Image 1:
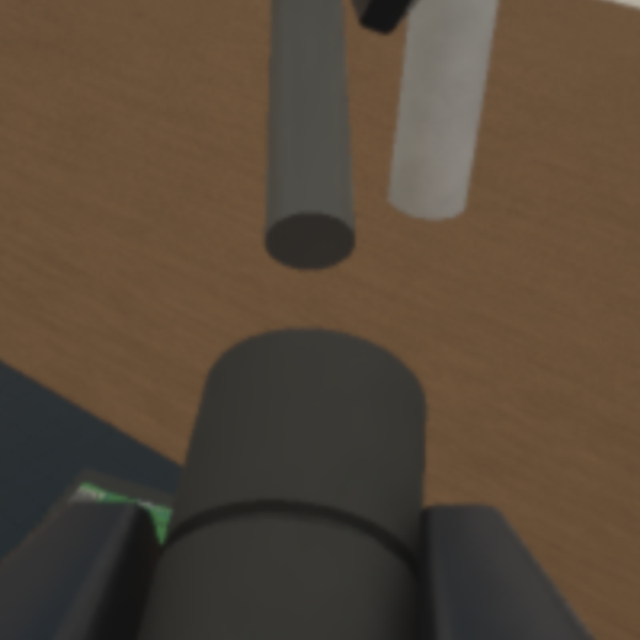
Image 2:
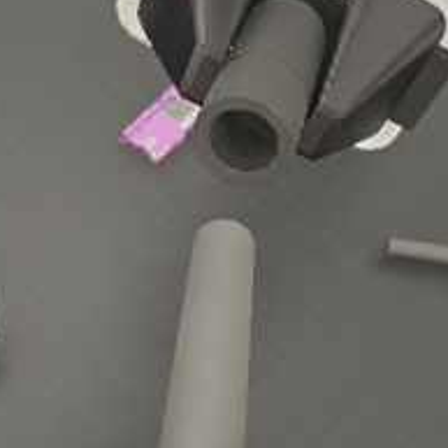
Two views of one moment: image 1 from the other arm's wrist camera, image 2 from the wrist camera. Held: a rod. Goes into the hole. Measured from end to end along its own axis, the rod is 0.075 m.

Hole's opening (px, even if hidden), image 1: (316, 400)
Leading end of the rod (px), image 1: (310, 242)
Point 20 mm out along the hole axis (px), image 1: (337, 257)
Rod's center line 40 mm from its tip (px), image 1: (307, 29)
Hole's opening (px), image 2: (242, 144)
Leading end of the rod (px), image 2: (224, 245)
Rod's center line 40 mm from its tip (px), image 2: (205, 422)
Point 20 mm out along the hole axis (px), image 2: (218, 204)
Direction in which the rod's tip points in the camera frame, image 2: [0.01, -0.64, 0.77]
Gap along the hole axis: 26 mm
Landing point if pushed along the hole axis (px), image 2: (253, 164)
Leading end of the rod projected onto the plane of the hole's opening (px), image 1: (278, 419)
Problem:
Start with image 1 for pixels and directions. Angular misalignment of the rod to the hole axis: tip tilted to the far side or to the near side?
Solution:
Far side
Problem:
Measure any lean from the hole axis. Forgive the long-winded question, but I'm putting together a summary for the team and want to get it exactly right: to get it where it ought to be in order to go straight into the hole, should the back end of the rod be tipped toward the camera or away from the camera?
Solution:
Away
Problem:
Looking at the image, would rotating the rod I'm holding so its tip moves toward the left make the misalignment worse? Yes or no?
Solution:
No
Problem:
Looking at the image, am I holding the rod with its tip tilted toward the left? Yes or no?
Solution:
No
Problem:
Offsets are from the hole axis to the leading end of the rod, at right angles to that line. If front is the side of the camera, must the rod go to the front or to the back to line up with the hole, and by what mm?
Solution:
To the front, 4 mm.
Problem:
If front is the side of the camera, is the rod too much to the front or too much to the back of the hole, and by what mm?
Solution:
Too much to the back, 4 mm.
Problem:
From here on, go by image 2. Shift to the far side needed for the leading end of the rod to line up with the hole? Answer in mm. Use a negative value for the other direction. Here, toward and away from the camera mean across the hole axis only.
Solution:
-3
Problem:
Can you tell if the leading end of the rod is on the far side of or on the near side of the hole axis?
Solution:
Far side
